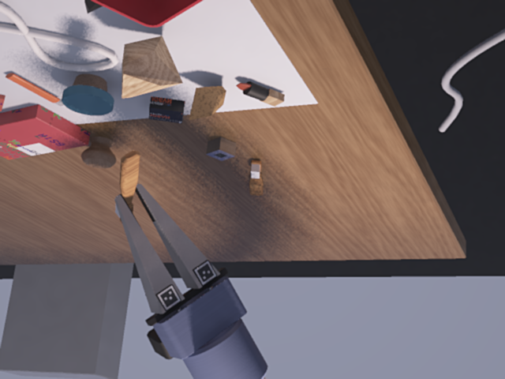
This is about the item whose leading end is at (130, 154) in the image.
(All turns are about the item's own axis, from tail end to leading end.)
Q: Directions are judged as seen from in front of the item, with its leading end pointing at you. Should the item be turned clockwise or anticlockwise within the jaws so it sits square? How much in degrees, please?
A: Anticlockwise, 2°

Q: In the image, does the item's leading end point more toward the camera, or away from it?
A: Toward

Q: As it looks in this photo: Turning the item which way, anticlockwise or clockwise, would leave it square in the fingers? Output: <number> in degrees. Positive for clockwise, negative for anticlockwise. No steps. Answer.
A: -2
